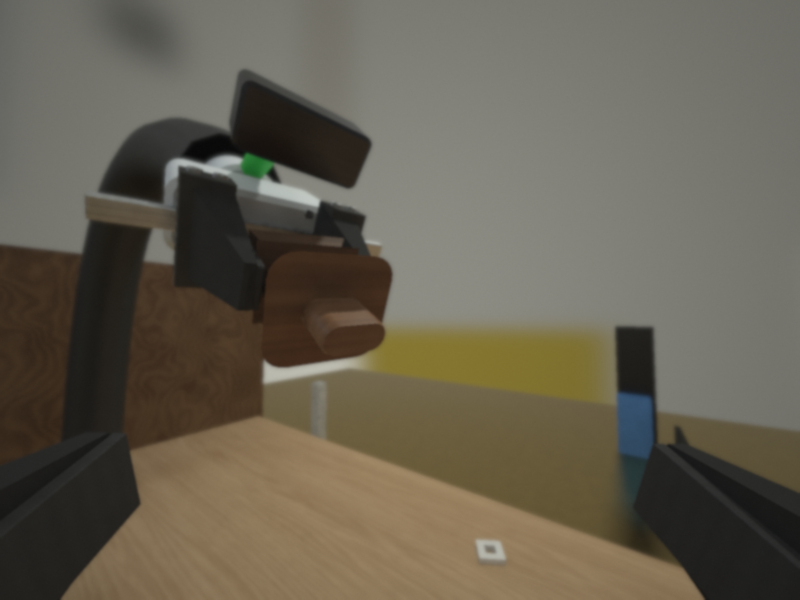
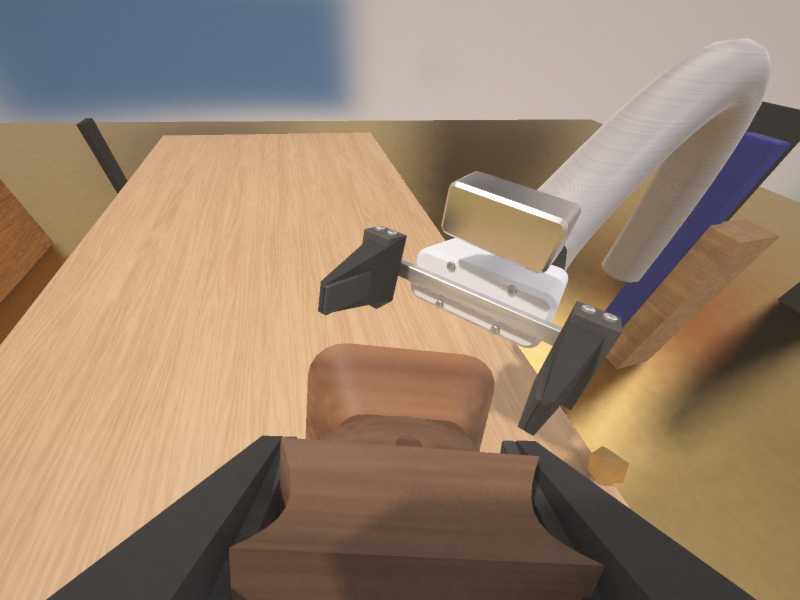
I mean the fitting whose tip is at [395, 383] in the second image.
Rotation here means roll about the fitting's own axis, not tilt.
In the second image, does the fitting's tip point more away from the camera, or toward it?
away
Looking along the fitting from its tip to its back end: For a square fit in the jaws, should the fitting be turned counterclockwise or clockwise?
clockwise
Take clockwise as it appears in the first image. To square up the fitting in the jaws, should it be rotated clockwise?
yes
